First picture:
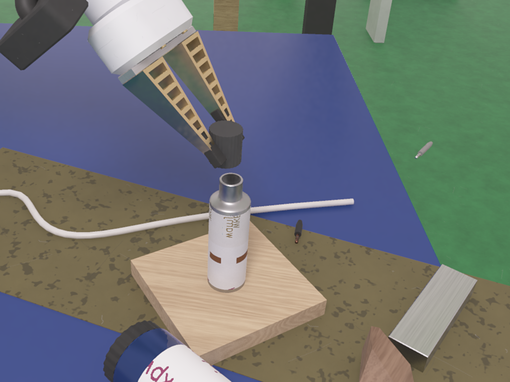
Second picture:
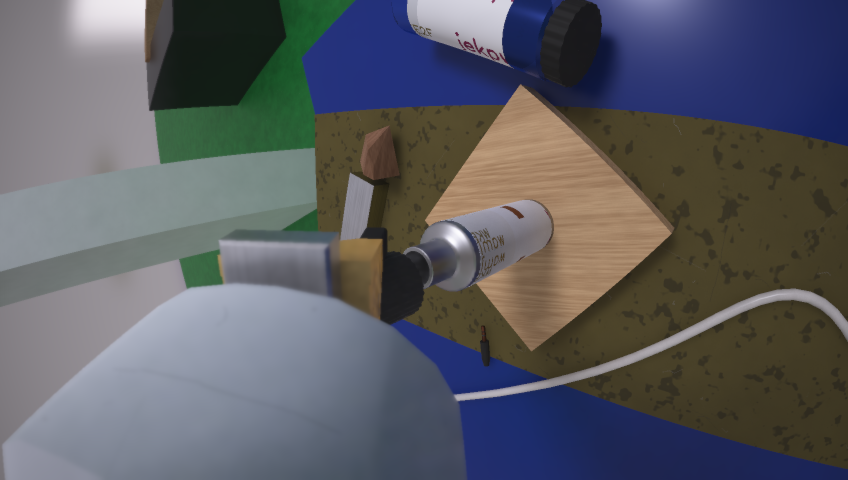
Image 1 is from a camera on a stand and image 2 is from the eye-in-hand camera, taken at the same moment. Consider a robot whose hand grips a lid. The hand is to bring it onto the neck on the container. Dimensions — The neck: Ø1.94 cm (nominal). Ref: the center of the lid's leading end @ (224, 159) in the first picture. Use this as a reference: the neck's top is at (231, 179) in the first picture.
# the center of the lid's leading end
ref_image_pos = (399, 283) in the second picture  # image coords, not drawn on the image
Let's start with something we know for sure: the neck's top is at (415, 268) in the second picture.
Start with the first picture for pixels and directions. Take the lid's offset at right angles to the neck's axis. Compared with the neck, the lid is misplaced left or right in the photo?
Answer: Left
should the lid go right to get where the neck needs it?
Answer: yes
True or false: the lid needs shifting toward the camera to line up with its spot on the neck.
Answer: True
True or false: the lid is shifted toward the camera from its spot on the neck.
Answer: False
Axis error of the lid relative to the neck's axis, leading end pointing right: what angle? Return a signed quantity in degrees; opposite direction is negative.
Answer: 0
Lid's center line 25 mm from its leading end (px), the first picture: (226, 132)
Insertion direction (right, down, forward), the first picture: [-0.06, 0.82, 0.57]
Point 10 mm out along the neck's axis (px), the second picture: (399, 274)
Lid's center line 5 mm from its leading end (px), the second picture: (390, 287)
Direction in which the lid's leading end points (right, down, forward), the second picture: [0.65, -0.20, 0.73]
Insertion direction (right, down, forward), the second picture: [0.65, -0.20, 0.73]
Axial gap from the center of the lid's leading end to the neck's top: 16.8 mm
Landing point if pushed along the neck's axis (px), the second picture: (426, 272)
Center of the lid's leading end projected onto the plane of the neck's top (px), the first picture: (224, 177)
